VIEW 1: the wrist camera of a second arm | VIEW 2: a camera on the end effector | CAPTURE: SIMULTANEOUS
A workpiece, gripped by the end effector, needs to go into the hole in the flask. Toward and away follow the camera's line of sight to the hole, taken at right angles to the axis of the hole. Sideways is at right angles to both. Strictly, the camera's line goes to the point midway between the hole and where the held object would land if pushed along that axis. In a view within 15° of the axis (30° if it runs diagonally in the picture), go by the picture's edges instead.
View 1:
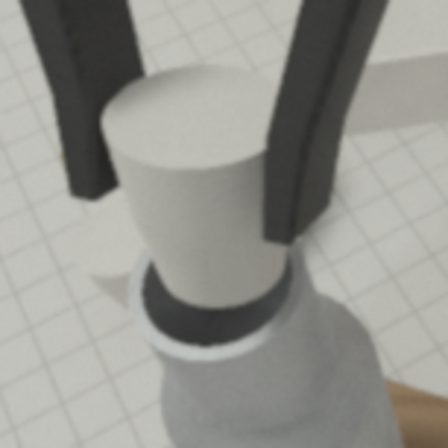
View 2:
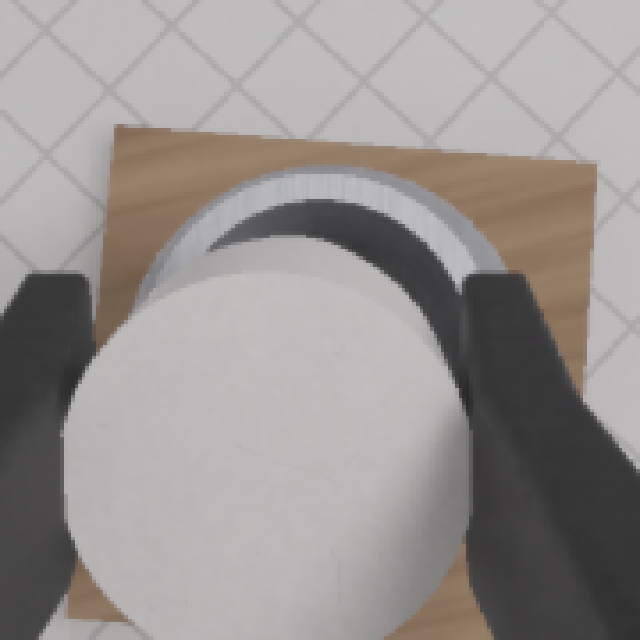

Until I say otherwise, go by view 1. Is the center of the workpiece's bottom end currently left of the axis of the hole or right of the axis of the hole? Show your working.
Leading end at (224, 264), hole at (217, 280)
Gap along the axis ≈ 5.2 mm
Pushed straight in, it lands at (231, 279)
Its miss has a component of 12.9 px right
Scale that way ≈ 5.9 px/mm
Offset = 12.9 / 5.9 = 2.2 mm
So: Right
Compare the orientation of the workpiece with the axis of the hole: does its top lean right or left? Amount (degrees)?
Right, 12°
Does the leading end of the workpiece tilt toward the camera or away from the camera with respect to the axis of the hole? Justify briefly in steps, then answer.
If it were straight, the workpiece would be seen about 34° from end-on
It's seen about 47° from end-on
Its top leans 47 - 34 = 13° away from the camera, so its leading end points toward the camera
So: Toward
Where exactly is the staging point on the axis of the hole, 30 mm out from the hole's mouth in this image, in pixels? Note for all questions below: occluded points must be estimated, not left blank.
(165, 181)
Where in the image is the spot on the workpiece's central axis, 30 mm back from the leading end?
(200, 119)
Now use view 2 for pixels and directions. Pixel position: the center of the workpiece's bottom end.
(289, 354)
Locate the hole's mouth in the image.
(319, 349)
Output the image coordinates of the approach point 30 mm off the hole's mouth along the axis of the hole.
(310, 328)
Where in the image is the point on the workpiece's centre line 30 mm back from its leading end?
(268, 469)
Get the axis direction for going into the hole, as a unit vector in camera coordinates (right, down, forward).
[0.00, 0.13, 0.99]
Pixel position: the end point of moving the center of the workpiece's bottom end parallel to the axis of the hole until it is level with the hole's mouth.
(291, 357)
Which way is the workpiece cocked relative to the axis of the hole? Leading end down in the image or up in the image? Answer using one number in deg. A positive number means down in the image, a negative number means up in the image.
-17
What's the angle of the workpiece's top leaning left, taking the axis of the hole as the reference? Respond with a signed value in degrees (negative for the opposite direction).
0
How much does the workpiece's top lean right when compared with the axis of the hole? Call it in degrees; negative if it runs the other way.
0
